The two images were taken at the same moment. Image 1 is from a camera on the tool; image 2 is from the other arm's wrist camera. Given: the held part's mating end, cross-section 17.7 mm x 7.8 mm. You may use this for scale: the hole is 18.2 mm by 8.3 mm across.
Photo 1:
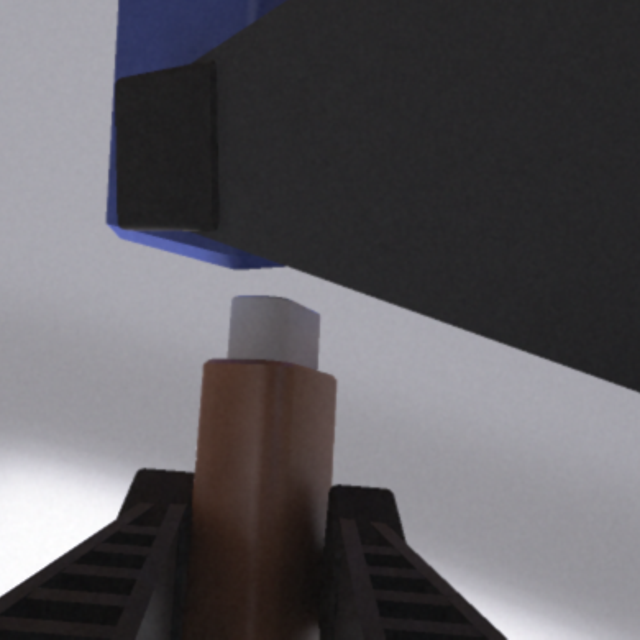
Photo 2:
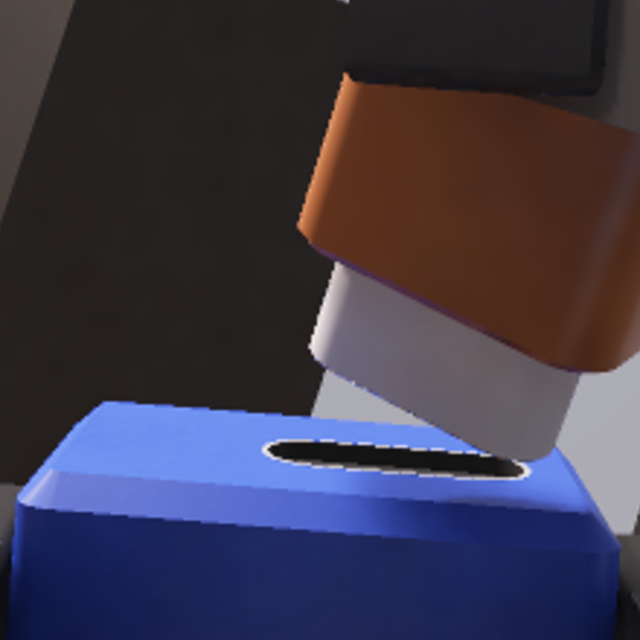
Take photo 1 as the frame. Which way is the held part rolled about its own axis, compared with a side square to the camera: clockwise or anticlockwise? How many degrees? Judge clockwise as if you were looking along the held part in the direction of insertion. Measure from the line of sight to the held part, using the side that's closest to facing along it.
21 deg anticlockwise
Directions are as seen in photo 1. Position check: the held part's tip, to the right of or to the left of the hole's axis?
right
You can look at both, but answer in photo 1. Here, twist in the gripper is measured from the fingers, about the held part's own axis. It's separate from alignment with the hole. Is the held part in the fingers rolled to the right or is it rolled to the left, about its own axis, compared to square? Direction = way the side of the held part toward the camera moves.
left
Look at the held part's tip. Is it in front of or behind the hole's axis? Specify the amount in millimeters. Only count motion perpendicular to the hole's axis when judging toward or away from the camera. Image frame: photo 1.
6.8 mm in front
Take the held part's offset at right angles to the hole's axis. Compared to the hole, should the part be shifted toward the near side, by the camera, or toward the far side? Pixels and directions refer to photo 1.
Toward the far side, 6.8 mm.
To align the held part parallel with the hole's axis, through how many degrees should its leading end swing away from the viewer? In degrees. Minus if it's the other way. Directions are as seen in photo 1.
-20
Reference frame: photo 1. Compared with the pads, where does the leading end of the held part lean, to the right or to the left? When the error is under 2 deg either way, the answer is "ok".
ok
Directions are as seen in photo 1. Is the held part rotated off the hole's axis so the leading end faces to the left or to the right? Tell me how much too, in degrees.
1 deg left
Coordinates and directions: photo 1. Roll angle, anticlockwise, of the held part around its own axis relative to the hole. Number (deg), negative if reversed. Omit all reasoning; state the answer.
-26
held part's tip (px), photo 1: (277, 306)
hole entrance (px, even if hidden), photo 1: (250, 250)
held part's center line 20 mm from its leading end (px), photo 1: (267, 466)
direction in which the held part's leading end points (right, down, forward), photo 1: [0.06, -0.97, 0.22]
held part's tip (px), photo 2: (429, 397)
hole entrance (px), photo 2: (395, 459)
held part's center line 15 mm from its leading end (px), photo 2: (499, 192)
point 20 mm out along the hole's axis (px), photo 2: (417, 178)
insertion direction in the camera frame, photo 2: [-0.07, 1.00, 0.00]
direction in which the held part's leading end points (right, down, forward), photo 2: [-0.28, 0.92, 0.26]
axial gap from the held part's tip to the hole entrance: 5.9 mm
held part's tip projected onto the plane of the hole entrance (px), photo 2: (422, 486)
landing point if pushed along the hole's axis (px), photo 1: (281, 260)
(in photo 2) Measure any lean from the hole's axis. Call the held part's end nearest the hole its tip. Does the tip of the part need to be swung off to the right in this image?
Yes.
